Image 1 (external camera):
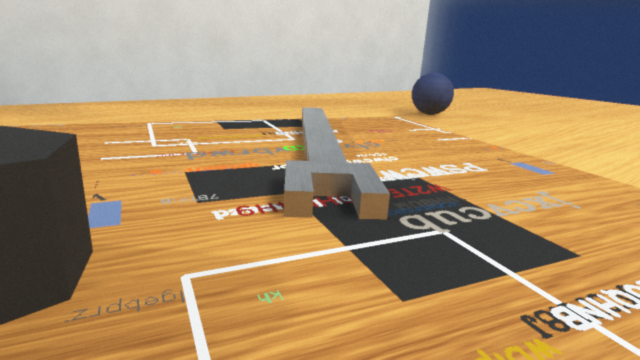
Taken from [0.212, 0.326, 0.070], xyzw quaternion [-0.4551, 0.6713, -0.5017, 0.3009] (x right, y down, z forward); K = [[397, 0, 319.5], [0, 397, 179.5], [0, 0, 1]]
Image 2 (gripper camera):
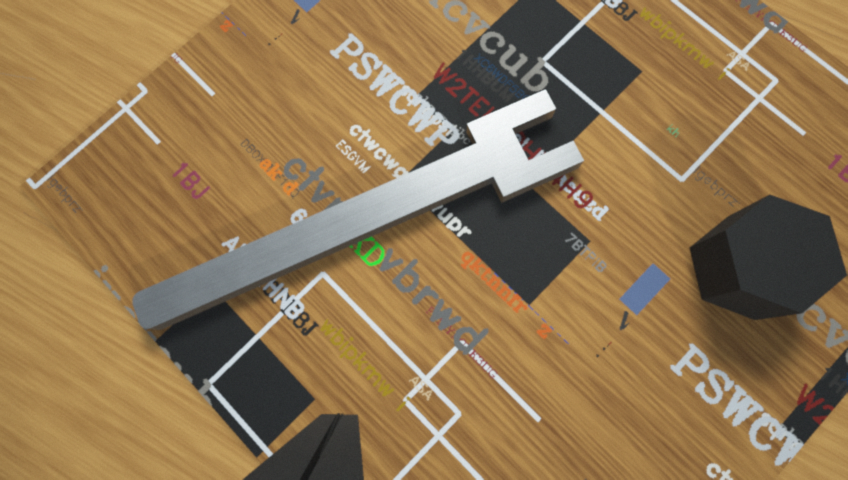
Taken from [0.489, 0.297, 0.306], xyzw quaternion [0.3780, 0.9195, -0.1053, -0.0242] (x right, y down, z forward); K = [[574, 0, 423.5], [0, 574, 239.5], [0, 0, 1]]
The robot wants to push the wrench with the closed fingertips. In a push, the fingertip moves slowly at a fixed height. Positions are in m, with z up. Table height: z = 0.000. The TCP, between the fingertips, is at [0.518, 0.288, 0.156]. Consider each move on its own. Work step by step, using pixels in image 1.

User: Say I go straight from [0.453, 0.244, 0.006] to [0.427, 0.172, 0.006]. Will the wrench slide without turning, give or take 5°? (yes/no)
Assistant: Center of mass: [320, 144]
Path: [281, 148] to [394, 152]
Looking along the push, its line passes 0.016 m right of the center of mass.
Pushing on the right turns it counterclockwise.
Answer: no

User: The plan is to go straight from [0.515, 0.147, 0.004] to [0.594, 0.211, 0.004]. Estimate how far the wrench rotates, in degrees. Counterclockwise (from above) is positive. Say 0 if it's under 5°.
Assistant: Center of mass: [320, 144]
Path: [362, 128] to [267, 114]
Looking along the push, its line passes 0.087 m right of the center of mass.
Pushing on the right turns it counterclockwise.
Answer: 19

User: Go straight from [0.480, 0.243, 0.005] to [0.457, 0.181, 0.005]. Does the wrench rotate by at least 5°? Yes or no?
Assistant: Center of mass: [320, 144]
Path: [269, 140] to [361, 143]
Looking along the push, its line passes 0.010 m left of the center of mass.
Pushing on the left turns it clockwise.
Answer: Yes
